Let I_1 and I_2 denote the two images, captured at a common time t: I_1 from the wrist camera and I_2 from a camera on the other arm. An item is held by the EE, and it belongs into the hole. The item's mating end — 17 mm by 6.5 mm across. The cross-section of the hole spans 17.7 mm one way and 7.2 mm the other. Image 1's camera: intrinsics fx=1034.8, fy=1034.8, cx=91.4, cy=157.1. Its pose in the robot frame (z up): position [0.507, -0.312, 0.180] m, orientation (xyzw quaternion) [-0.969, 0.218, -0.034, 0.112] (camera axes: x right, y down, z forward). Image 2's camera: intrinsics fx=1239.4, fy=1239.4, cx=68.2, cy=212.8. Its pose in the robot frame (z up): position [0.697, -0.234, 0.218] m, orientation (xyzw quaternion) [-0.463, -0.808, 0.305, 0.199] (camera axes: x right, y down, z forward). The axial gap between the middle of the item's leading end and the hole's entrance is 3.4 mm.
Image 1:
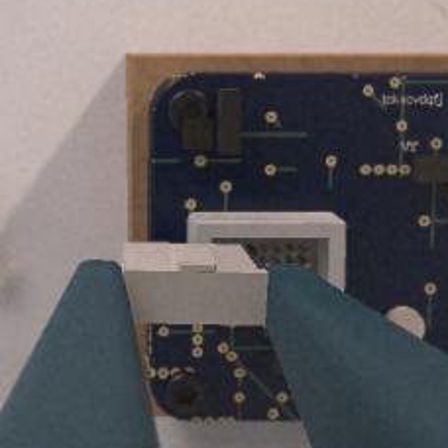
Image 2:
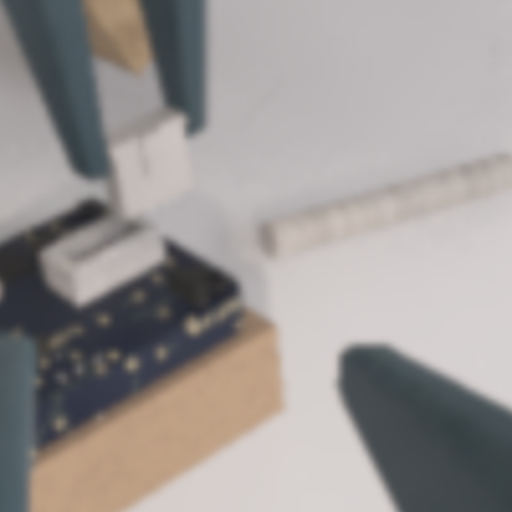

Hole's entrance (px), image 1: [269, 261]
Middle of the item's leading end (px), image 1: [180, 264]
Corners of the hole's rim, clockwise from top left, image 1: [210, 237], [329, 237], [328, 284], [210, 285]
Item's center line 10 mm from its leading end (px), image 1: [188, 283]
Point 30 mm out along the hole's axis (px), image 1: [316, 316]
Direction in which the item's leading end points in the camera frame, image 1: [-0.03, -0.15, 0.99]
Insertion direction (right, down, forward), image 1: [-0.02, -0.12, 0.99]
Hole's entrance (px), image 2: [100, 239]
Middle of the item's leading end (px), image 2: [151, 199]
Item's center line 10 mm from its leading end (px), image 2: [143, 157]
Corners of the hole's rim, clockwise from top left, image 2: [56, 250], [124, 215], [144, 227], [75, 263]
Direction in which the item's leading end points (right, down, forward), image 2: [0.19, 0.85, 0.48]
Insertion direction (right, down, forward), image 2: [0.16, 0.85, 0.50]
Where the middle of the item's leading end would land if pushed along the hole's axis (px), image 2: [153, 212]
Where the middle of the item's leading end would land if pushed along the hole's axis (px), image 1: [178, 259]
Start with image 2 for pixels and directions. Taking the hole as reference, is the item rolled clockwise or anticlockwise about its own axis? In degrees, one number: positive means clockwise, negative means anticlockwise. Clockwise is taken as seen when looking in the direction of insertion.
1
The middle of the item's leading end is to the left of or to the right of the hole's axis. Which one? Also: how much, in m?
Right, 0.0118 m
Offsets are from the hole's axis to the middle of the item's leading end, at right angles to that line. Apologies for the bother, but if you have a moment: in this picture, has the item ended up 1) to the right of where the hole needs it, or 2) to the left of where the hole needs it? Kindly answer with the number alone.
1
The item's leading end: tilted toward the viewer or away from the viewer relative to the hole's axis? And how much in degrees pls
Toward, 1°
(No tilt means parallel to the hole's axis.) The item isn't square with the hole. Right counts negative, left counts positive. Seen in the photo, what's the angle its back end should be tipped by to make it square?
-2°
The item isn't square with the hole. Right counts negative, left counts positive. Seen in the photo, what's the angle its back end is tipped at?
2°
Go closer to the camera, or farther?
Closer.
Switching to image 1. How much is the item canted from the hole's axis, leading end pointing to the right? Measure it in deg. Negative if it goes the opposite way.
-1
